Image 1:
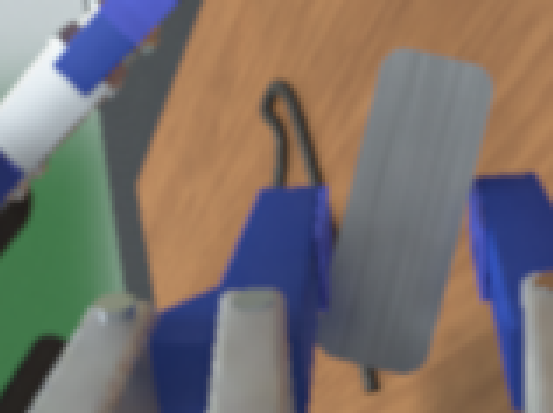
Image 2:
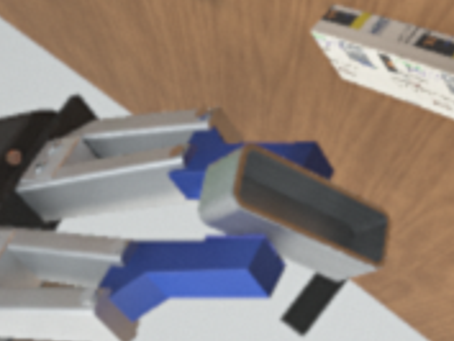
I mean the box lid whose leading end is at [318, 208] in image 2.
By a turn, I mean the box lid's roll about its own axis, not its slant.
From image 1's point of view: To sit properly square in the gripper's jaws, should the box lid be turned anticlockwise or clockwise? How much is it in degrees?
Anticlockwise, 17.1°

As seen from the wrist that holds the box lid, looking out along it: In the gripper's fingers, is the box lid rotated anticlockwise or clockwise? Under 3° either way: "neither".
Clockwise
